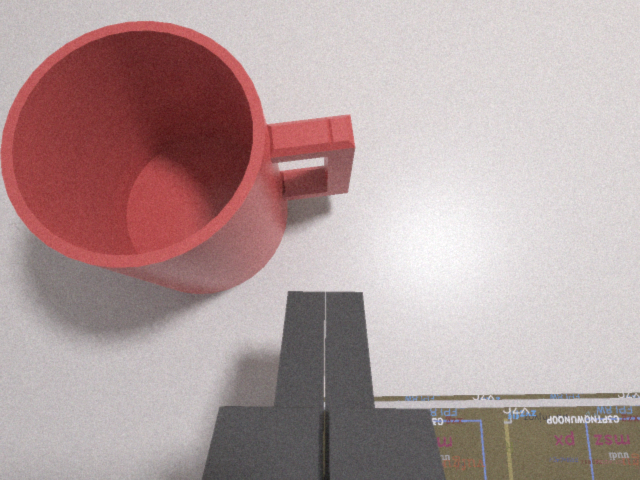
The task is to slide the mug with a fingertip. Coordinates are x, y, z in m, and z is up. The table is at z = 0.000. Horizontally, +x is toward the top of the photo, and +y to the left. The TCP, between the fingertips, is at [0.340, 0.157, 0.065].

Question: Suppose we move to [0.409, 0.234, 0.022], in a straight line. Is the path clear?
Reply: No.
